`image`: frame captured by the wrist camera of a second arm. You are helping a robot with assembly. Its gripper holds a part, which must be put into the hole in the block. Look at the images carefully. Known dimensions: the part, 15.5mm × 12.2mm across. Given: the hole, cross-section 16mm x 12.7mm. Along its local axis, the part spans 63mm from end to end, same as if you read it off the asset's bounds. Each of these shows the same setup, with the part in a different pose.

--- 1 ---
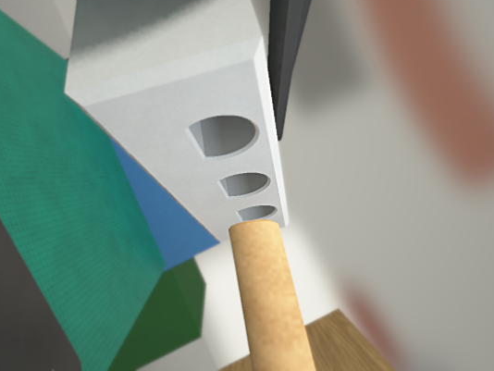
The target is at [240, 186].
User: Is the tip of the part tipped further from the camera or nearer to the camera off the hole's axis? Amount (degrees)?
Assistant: 0 deg
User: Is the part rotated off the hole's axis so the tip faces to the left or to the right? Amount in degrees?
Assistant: 0 deg
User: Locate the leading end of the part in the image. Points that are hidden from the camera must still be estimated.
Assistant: [248, 228]
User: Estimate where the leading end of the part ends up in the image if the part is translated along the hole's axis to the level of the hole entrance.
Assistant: [240, 186]

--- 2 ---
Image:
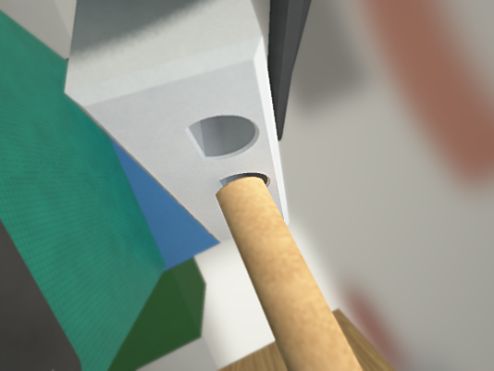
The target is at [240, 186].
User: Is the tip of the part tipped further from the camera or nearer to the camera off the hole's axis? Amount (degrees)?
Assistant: Further, 3 deg
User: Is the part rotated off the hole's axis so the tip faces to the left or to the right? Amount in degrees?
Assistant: Left, 12 deg
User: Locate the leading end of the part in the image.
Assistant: [237, 191]
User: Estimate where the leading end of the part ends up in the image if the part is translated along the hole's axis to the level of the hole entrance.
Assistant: [235, 186]

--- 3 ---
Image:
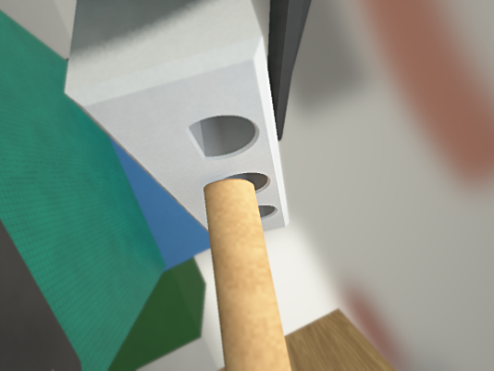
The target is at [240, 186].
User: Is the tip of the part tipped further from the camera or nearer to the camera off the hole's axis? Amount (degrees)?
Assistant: Nearer, 2 deg
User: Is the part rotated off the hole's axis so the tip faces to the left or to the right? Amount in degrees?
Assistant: Right, 1 deg
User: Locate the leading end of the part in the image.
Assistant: [225, 189]
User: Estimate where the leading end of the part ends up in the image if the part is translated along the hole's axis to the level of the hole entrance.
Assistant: [225, 186]

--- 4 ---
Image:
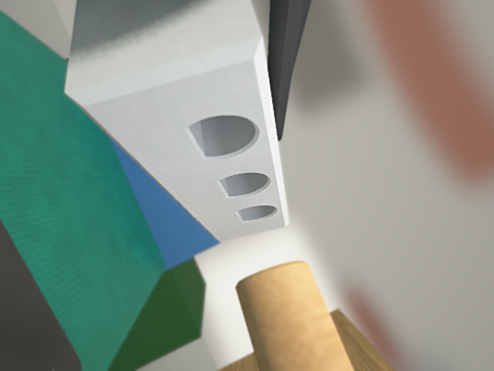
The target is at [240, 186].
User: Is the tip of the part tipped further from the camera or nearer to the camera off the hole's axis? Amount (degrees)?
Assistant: Further, 1 deg
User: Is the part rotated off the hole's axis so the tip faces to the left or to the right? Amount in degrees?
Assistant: Left, 8 deg
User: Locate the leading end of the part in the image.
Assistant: [269, 273]
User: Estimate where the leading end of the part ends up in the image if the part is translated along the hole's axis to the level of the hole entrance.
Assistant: [243, 158]

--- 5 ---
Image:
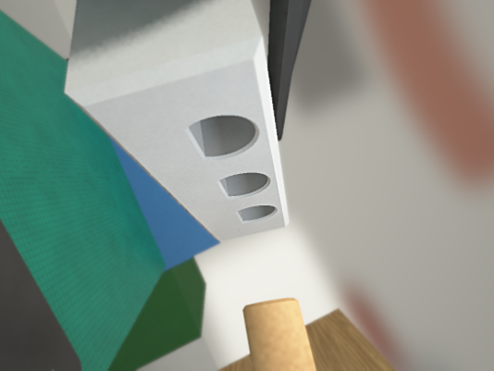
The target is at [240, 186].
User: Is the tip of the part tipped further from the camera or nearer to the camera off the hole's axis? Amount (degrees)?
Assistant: 0 deg
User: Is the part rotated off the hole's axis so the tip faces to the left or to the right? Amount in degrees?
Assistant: 0 deg
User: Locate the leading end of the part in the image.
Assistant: [264, 303]
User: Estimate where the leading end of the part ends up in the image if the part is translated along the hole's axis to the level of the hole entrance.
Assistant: [240, 186]

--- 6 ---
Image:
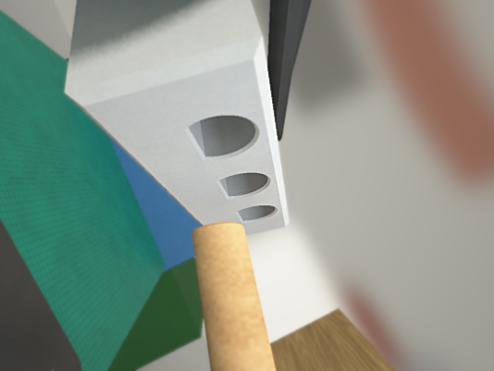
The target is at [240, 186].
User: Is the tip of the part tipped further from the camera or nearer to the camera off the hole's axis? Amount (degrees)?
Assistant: Nearer, 1 deg
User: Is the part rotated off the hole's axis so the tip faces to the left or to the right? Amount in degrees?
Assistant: Left, 2 deg
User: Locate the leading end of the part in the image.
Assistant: [214, 230]
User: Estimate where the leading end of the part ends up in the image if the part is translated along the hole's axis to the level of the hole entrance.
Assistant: [209, 194]

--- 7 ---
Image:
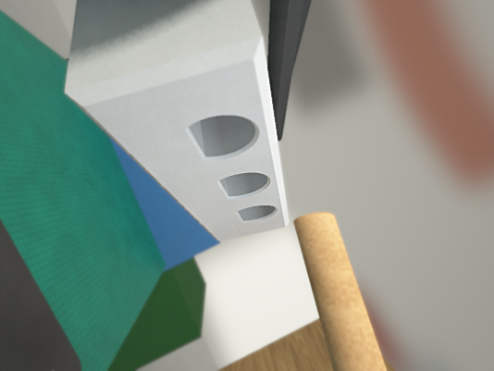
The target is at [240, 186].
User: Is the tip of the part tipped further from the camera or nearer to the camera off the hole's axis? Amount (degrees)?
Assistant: 0 deg
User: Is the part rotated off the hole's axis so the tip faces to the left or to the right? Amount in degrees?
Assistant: Right, 1 deg
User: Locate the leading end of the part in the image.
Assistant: [310, 219]
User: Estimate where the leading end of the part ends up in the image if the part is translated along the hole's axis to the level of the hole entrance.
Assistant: [304, 201]

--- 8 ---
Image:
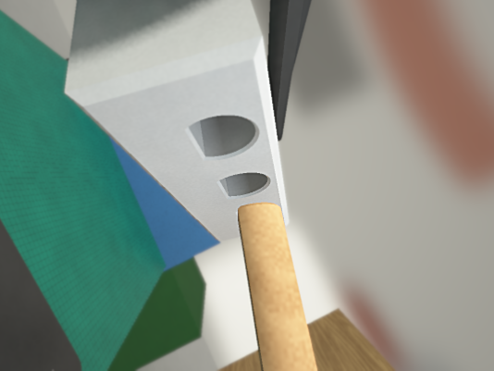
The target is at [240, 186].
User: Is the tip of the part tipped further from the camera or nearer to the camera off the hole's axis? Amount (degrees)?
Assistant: Nearer, 2 deg
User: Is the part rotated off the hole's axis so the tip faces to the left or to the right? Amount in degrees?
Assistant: Right, 2 deg
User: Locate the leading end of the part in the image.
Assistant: [252, 210]
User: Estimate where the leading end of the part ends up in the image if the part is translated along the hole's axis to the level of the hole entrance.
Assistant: [248, 190]
